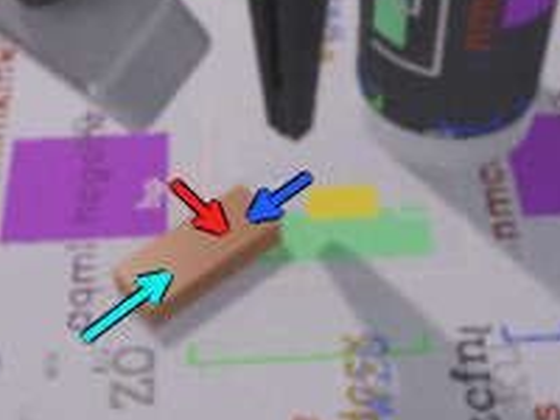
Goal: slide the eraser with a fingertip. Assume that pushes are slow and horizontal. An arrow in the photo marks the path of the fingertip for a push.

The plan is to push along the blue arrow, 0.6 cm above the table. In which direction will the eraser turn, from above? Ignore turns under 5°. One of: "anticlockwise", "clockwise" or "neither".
neither
